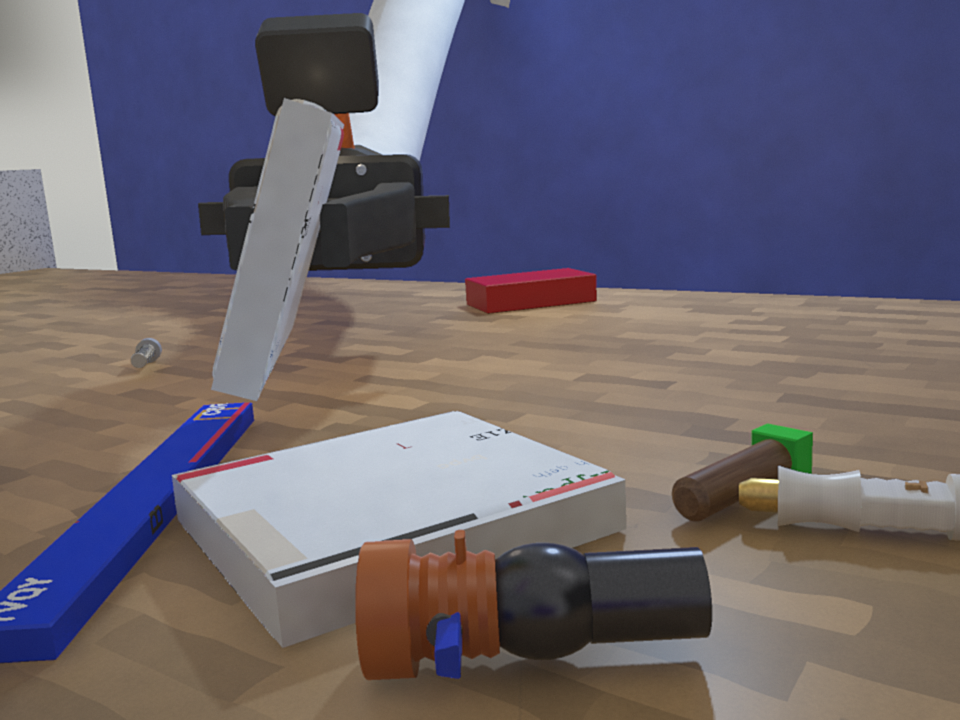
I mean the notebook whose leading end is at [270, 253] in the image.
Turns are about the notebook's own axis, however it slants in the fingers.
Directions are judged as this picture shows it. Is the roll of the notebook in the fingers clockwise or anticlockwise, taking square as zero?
clockwise
